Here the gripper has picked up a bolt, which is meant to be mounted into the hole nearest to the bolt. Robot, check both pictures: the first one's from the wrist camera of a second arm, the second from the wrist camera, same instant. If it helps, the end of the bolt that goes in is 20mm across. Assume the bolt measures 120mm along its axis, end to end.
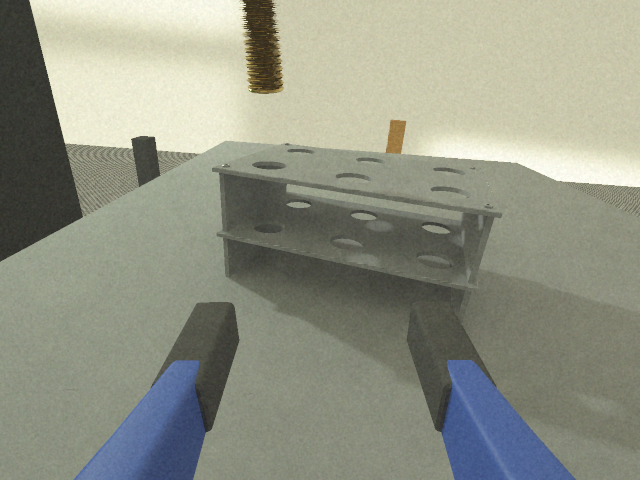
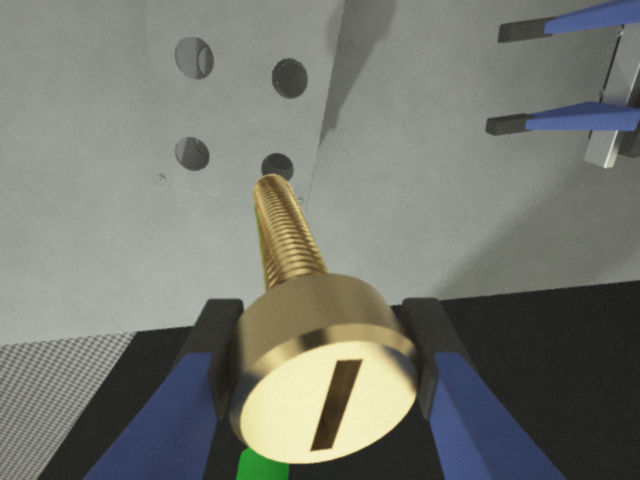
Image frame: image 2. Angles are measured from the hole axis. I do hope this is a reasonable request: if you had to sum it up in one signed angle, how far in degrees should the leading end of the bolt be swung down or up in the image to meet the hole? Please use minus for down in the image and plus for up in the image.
-3°
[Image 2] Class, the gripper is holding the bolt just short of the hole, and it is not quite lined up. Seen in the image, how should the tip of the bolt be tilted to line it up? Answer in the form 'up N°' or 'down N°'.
down 3°
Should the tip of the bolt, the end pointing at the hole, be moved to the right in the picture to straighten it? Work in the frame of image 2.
Yes
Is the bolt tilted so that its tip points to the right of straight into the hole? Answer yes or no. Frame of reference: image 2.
no
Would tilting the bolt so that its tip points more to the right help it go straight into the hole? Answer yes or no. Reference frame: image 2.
yes
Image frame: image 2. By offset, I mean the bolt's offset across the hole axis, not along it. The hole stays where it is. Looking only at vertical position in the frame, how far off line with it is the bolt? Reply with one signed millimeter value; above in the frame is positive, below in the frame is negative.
-1.9 mm
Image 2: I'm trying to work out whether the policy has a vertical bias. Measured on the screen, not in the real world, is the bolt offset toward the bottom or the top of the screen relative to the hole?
Bottom
